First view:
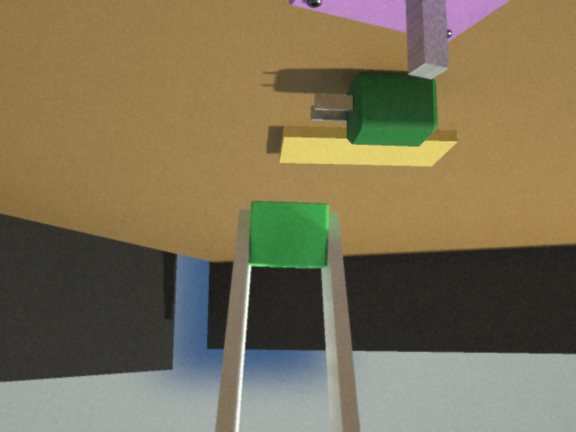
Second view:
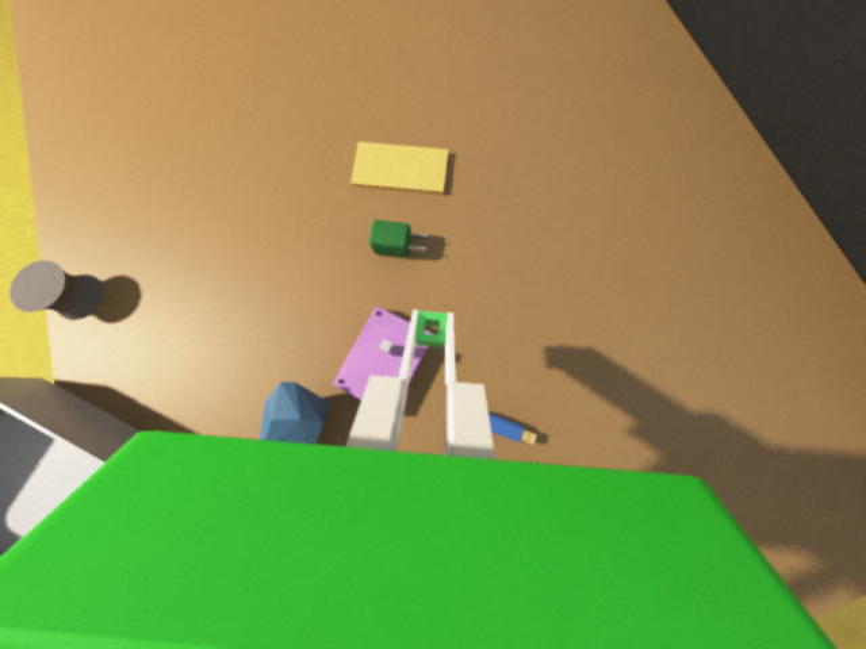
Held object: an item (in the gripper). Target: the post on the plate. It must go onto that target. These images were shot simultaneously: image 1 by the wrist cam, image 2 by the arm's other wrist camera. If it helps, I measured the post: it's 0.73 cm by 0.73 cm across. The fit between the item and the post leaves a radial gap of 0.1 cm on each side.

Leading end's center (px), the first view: (288, 206)
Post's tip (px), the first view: (428, 71)
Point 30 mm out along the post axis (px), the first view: (432, 185)
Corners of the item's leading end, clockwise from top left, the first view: (250, 200), (329, 203), (322, 212), (253, 209)
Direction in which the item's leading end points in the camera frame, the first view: [0.03, -0.99, 0.11]
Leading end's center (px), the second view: (431, 333)
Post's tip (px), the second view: (385, 345)
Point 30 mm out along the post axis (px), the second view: (378, 339)
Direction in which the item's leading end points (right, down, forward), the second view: [-0.02, 0.28, 0.96]
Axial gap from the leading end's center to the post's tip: 35 mm
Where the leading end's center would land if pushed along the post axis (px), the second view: (432, 341)
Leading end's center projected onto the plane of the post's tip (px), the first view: (289, 78)

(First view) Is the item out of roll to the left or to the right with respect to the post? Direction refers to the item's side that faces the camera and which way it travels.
Left

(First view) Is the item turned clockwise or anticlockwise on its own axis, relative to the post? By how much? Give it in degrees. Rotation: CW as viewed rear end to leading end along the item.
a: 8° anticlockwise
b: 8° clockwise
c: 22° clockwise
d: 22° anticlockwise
d

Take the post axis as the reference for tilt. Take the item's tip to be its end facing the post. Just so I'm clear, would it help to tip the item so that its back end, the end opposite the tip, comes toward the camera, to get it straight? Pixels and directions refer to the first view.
Yes
